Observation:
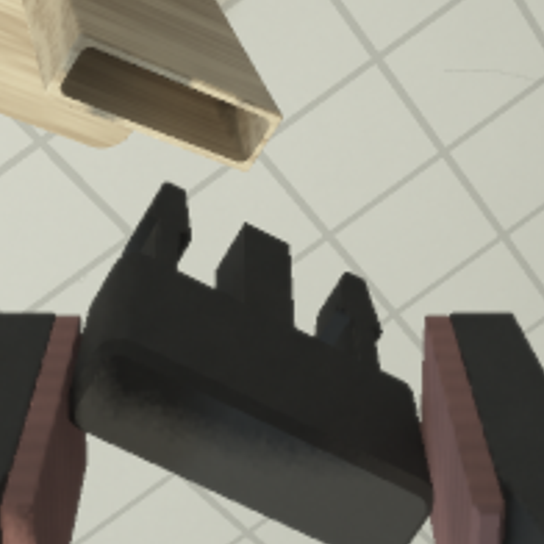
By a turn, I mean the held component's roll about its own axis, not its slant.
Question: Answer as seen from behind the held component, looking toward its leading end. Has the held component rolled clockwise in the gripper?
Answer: yes
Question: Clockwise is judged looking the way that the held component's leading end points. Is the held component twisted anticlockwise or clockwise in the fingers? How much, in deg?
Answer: 29° clockwise
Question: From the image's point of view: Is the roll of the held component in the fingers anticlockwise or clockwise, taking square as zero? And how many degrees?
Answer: 29° clockwise
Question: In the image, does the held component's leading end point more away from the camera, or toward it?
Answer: away
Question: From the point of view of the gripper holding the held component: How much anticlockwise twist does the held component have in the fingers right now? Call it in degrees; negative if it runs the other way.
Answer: -29
